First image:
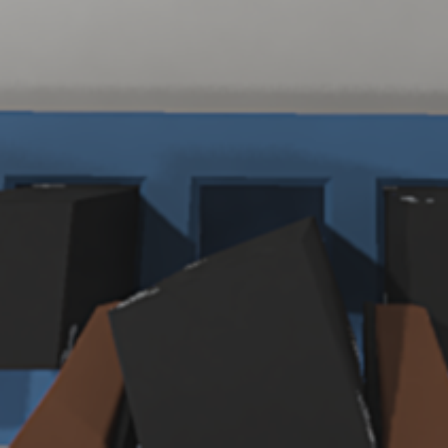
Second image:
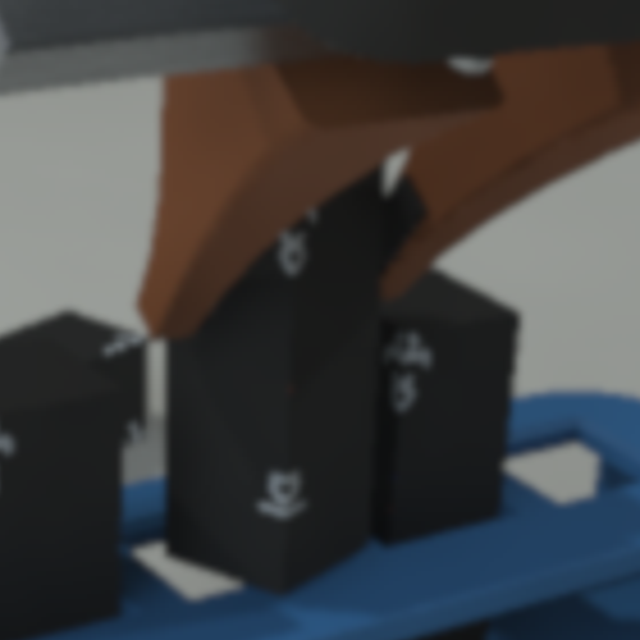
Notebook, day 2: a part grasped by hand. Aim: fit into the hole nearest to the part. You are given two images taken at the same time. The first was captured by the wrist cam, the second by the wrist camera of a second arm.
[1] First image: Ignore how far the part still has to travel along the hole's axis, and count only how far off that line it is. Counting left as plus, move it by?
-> 3 mm
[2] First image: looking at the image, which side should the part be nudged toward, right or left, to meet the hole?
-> left
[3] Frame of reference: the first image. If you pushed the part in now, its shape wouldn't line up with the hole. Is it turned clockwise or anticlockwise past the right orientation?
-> It's turned anticlockwise past it.
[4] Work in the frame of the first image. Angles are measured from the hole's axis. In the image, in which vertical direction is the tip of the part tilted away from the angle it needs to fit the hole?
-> Down
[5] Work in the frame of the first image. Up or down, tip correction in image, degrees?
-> Up 2°
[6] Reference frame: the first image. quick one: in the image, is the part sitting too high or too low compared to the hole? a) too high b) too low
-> b
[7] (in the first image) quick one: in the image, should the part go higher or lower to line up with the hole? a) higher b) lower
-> a
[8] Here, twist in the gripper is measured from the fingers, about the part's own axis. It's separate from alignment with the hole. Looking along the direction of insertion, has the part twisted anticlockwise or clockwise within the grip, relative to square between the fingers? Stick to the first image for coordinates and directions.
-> anticlockwise
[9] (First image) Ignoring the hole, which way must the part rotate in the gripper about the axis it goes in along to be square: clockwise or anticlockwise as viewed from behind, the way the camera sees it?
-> clockwise
